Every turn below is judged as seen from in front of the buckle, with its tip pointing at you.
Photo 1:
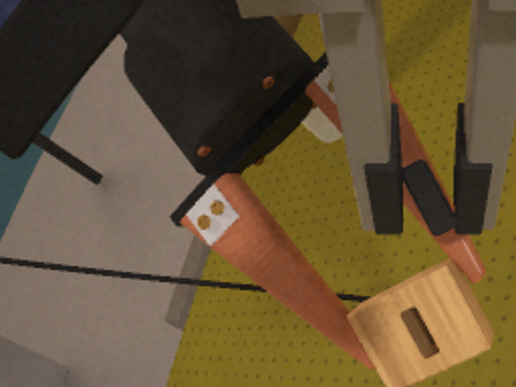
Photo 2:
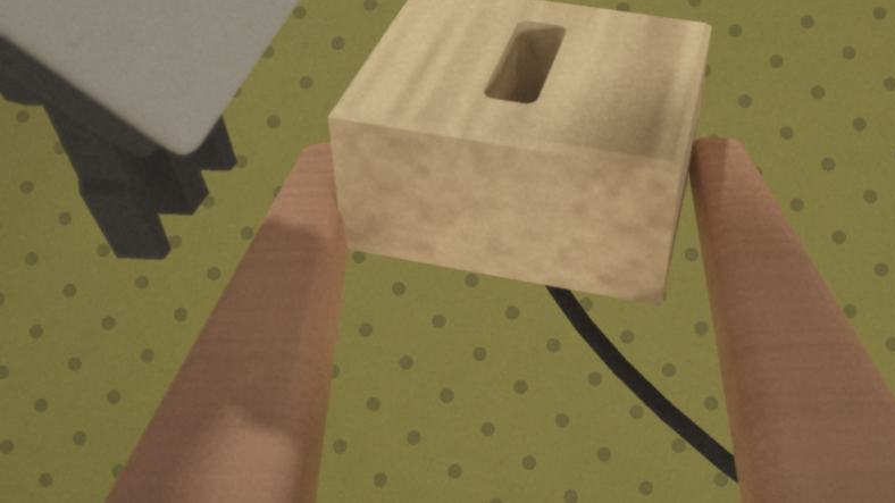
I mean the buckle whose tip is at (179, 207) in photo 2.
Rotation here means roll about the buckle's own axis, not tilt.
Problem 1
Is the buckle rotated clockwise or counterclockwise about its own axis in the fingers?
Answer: clockwise

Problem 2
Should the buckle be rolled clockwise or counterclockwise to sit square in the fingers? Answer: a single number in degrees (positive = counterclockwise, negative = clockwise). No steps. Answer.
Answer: 28

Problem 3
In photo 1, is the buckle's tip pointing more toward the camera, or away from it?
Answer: away
